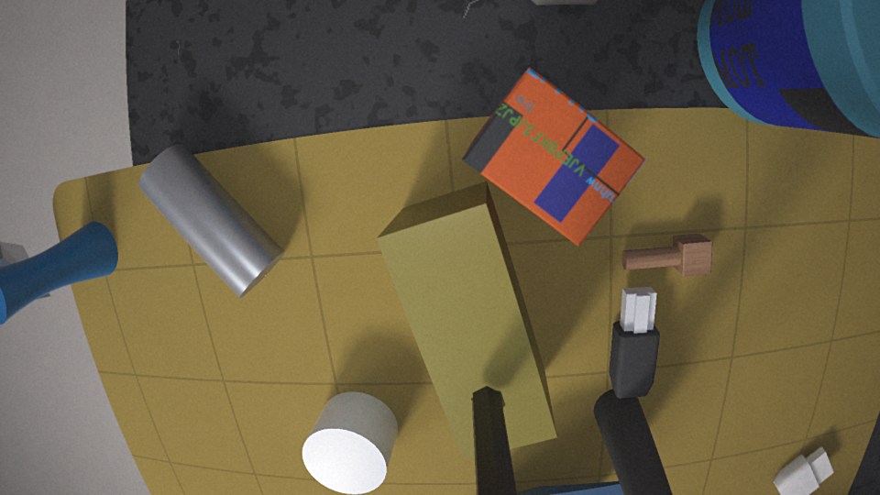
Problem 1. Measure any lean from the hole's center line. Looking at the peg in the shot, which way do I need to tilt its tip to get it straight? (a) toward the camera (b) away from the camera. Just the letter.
a
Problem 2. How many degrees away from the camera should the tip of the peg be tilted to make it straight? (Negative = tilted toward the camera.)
-4°
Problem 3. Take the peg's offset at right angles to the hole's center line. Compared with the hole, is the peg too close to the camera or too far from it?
Too close
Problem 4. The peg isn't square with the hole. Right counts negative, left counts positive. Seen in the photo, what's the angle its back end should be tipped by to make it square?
4°
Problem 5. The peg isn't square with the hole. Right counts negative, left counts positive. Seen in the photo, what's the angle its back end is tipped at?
-4°
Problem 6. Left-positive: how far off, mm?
0.7 mm
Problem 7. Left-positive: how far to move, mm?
-0.7 mm
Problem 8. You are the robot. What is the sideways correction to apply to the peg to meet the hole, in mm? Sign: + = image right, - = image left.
+0.7 mm
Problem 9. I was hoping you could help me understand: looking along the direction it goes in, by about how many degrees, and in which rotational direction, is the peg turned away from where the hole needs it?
19° clockwise
